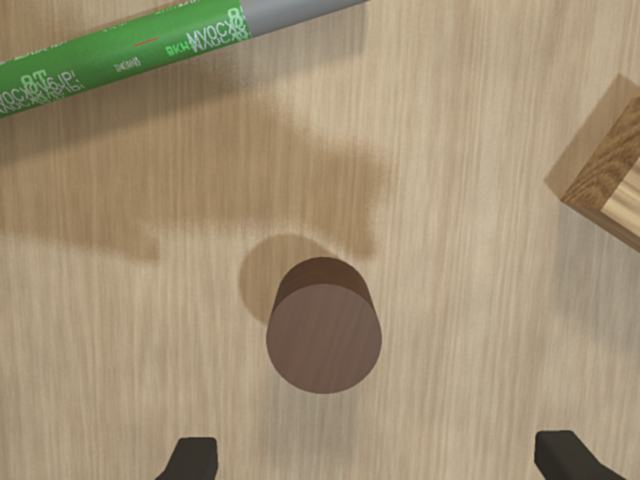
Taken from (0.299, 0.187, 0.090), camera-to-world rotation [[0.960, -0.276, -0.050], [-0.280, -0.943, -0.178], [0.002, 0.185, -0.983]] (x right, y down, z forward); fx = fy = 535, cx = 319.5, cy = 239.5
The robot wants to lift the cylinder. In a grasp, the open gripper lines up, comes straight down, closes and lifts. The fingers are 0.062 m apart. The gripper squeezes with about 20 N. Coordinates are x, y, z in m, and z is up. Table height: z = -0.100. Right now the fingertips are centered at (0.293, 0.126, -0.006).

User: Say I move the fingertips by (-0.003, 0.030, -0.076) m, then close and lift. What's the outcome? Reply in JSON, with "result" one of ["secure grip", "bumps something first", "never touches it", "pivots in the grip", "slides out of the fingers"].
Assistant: {"result": "never touches it"}

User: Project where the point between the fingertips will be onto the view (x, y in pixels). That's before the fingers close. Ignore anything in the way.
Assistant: (319, 239)

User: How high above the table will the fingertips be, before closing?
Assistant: 0.018 m
